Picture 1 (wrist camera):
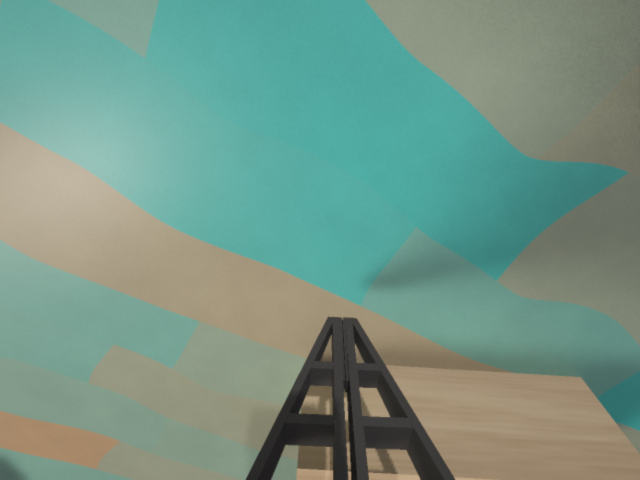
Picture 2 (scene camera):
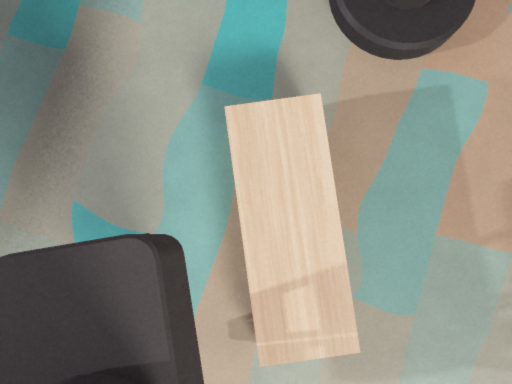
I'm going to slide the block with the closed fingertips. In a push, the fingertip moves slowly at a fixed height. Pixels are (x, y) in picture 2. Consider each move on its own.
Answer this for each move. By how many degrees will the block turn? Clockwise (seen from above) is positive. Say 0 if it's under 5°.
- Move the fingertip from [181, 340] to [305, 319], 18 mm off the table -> -21
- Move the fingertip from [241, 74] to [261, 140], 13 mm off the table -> 0
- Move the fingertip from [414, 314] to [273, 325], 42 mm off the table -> 28
